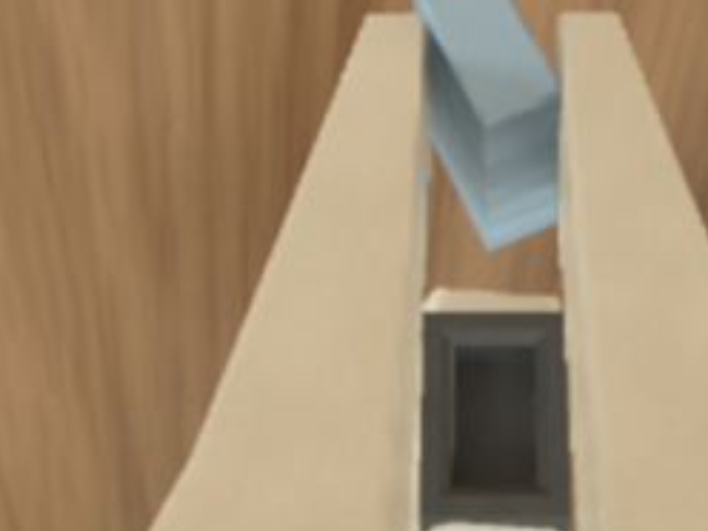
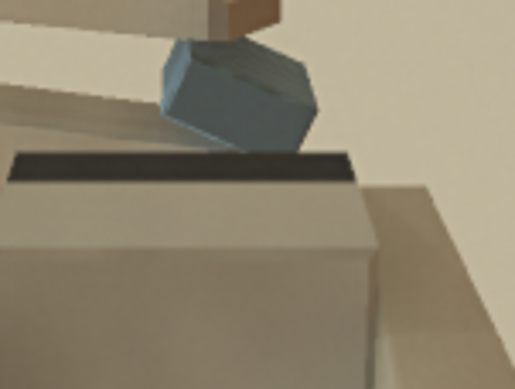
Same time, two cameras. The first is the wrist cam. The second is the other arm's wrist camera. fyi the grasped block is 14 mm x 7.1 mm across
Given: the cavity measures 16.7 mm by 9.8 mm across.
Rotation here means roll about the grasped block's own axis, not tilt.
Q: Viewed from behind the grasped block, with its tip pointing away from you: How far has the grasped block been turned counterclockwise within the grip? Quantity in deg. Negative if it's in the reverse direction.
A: 24.5
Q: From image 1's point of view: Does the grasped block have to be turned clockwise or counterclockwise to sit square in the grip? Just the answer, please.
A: clockwise
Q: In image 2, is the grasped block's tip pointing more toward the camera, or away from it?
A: toward
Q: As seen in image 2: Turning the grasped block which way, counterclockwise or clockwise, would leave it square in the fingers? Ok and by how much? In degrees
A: counterclockwise, 24.5°
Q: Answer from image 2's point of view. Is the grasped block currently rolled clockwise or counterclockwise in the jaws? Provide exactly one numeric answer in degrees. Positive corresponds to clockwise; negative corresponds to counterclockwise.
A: 24.5
